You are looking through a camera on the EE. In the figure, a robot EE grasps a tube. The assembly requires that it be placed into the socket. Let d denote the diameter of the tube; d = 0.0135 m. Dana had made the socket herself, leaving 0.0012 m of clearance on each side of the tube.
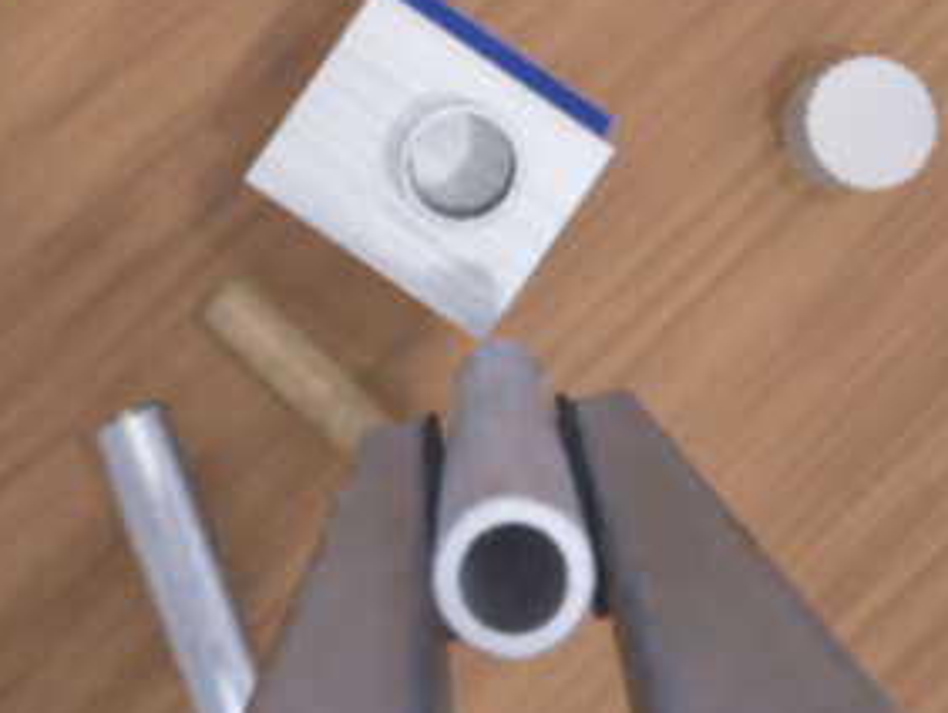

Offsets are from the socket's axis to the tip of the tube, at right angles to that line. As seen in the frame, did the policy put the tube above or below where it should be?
Below
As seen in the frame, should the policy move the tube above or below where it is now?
Above
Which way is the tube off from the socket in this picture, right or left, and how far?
Right, 5 mm
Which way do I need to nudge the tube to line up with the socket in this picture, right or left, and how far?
Left, 5 mm
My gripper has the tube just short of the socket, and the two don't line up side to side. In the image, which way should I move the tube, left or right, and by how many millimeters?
Left, 5 mm
